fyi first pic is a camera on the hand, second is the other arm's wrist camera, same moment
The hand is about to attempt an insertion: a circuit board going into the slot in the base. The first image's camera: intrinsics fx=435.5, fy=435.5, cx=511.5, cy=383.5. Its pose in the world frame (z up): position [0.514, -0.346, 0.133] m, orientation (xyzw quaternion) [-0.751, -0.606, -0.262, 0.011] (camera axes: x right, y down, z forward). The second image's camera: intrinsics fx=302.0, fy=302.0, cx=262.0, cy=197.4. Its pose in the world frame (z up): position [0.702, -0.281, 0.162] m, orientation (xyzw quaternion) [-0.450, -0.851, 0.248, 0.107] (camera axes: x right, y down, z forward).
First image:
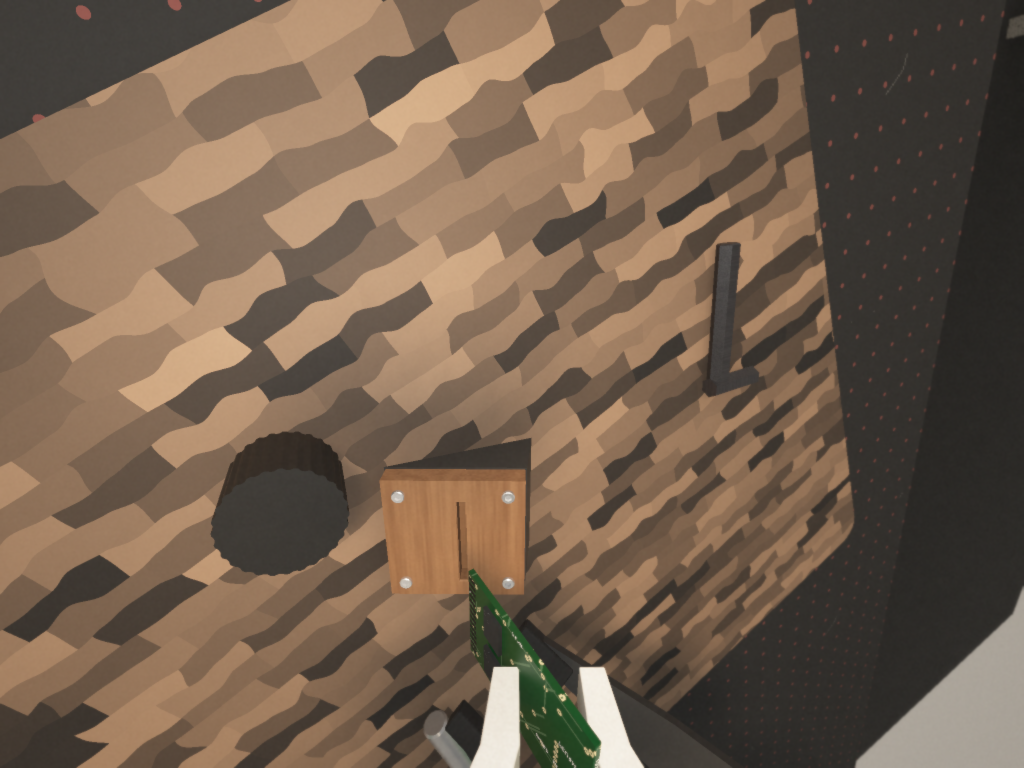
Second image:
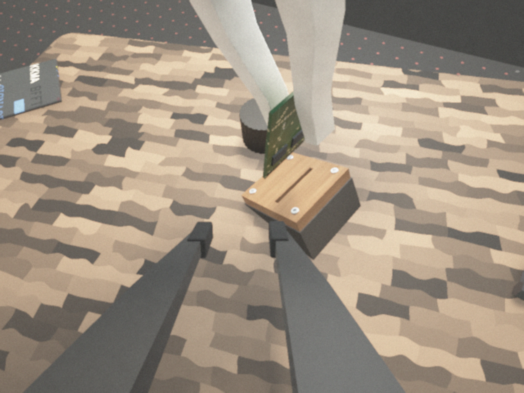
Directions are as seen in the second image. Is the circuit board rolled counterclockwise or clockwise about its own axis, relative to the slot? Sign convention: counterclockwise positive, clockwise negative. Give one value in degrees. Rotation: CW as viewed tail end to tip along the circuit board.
0.0
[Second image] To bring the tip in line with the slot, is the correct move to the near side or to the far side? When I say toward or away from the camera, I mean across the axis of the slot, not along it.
far side
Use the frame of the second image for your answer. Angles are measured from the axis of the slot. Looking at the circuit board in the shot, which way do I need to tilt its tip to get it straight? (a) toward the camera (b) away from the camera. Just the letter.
a
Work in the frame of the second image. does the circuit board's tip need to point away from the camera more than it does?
no
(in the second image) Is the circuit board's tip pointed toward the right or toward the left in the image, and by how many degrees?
Toward the left, 16.2°
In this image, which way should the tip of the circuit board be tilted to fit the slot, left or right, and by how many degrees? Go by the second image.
Right, 16.2 degrees
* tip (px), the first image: (471, 610)
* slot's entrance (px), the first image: (462, 543)
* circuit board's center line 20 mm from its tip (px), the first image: (509, 667)
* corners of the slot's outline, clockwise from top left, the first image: (456, 502), (464, 502), (467, 580), (459, 580)
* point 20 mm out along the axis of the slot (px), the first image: (454, 589)
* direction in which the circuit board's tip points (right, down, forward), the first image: [-0.55, -0.32, 0.77]
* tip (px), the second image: (283, 159)
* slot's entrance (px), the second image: (294, 184)
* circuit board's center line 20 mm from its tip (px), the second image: (288, 136)
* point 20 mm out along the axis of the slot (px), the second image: (283, 157)
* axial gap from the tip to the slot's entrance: 23 mm
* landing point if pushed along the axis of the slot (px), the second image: (295, 191)
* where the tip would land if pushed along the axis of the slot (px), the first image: (477, 553)
